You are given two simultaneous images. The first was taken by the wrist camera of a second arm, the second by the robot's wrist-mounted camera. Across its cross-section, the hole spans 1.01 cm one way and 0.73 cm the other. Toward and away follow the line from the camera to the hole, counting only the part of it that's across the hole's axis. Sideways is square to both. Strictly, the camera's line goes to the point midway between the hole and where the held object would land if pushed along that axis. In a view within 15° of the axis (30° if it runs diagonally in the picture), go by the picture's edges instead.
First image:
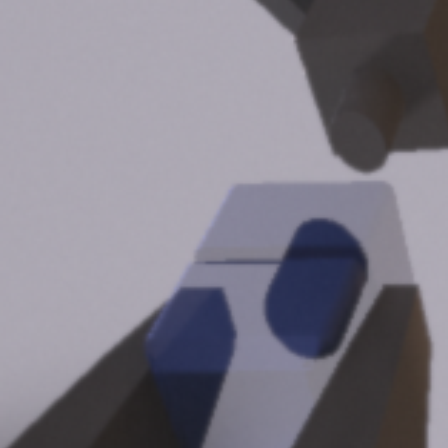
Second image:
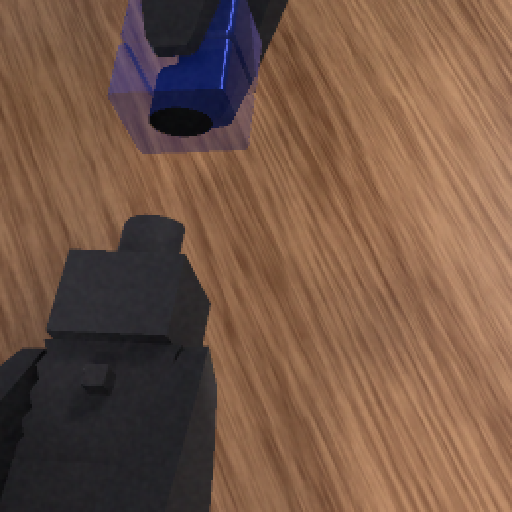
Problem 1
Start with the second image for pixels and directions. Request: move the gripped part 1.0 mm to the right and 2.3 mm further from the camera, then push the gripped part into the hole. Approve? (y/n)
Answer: No. Tilt the gripped part's tail end 3 deg to the right, pivoting on its leading end. Roll it 3 deg anticlockwise, as seen from its tail end. Then make that move, and guide it straight in.
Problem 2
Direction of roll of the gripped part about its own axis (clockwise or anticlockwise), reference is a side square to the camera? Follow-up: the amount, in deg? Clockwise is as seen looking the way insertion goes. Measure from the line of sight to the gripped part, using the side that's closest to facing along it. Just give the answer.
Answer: anticlockwise, 22 deg
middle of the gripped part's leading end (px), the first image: (358, 142)
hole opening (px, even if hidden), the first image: (330, 259)
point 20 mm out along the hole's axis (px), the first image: (379, 146)
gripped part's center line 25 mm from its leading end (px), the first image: (407, 20)
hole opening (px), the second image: (180, 122)
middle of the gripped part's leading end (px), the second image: (155, 224)
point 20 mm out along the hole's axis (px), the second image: (161, 229)
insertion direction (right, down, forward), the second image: [0.00, -0.87, 0.49]
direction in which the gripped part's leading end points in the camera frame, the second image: [0.05, -0.87, 0.49]
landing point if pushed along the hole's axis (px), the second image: (175, 112)
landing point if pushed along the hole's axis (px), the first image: (304, 260)
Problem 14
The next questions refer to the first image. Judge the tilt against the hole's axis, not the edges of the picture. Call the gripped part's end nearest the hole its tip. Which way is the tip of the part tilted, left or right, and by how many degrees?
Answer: Right, 2 degrees
